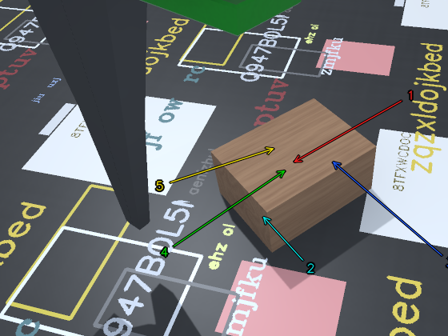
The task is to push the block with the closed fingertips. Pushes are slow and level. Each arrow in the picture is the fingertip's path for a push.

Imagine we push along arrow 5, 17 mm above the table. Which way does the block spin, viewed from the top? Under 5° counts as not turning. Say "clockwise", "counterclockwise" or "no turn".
clockwise
